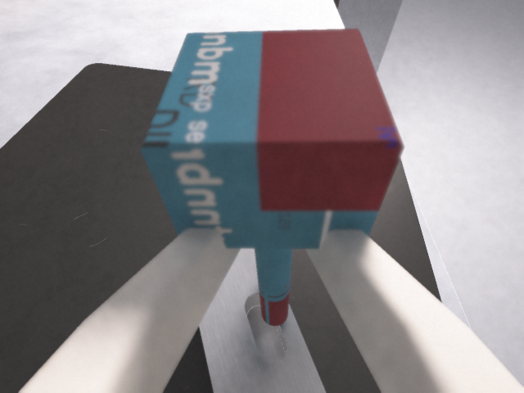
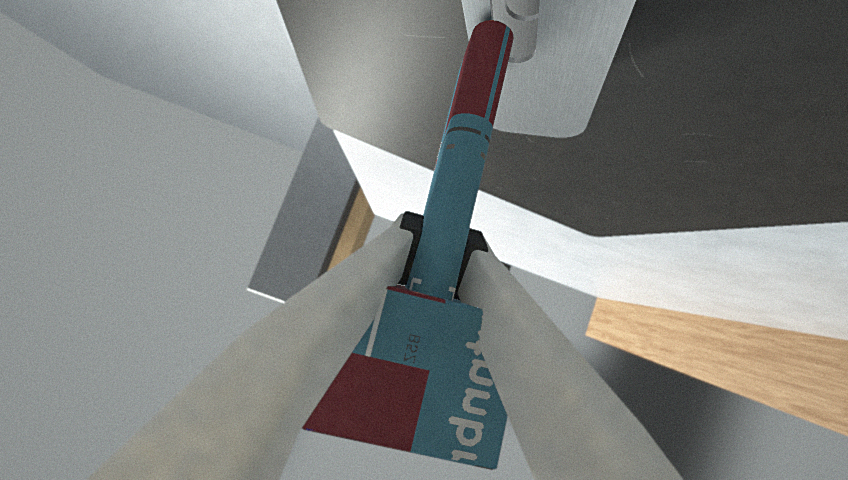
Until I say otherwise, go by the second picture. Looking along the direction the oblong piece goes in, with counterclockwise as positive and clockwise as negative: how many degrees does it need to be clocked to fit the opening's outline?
21°
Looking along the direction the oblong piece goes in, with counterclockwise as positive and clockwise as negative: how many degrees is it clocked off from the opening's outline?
-21°
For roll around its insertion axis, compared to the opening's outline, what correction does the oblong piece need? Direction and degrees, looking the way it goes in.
Counterclockwise 21°
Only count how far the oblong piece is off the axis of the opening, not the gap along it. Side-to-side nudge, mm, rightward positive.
8.1 mm
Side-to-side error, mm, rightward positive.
-8.1 mm
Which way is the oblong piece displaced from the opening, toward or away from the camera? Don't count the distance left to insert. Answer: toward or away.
away
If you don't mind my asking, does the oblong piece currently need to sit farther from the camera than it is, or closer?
closer
